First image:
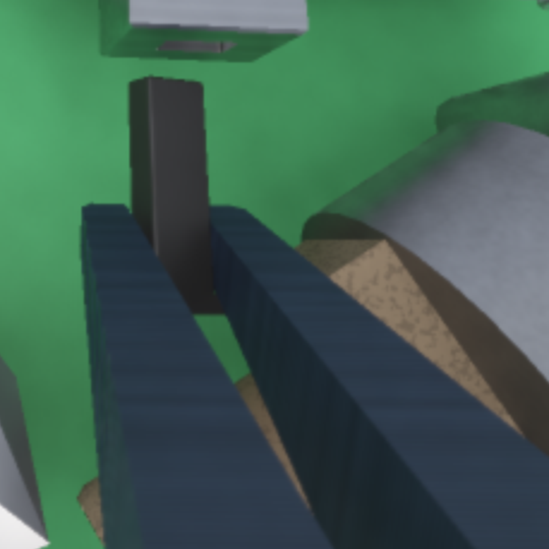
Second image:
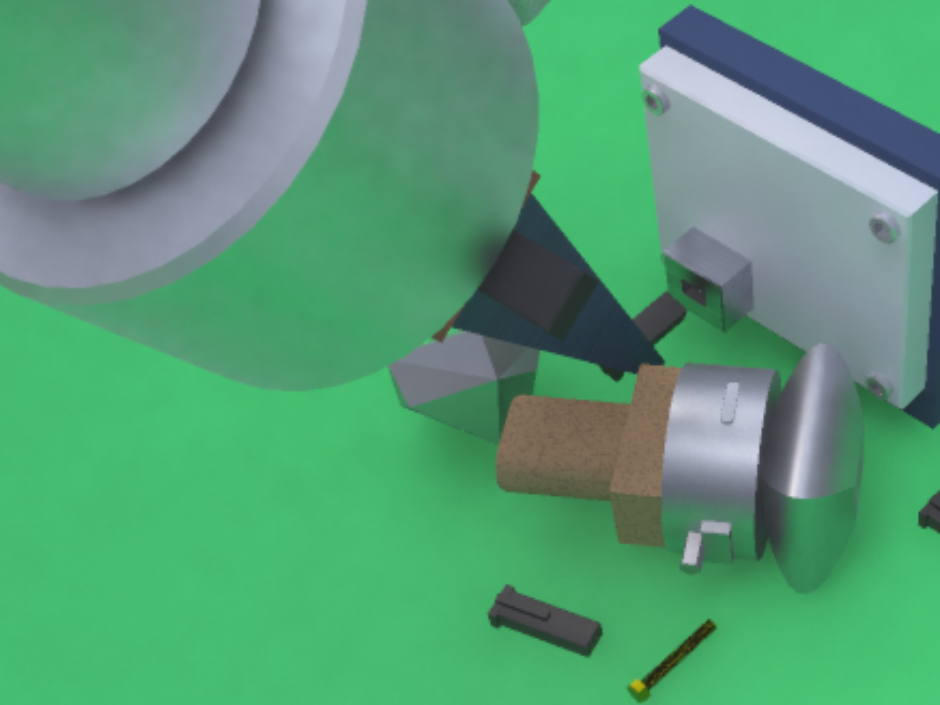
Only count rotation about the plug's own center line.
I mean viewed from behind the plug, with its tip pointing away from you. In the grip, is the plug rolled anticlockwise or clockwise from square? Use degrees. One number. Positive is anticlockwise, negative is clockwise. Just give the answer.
-19
